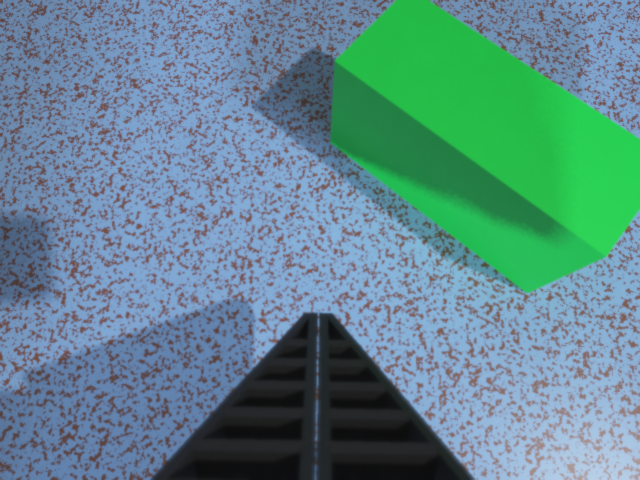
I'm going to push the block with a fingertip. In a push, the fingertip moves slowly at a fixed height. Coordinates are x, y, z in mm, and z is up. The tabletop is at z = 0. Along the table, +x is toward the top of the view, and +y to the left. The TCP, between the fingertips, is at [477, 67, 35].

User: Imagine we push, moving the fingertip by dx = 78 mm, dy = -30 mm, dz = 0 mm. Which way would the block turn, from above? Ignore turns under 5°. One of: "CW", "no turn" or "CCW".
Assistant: CW

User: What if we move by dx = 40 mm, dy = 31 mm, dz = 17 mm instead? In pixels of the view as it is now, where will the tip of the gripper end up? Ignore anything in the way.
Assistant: [172, 124]

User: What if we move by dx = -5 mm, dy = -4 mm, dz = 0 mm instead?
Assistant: [336, 343]

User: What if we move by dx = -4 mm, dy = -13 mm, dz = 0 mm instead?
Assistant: [375, 340]

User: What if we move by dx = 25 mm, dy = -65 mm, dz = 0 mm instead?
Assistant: [590, 215]
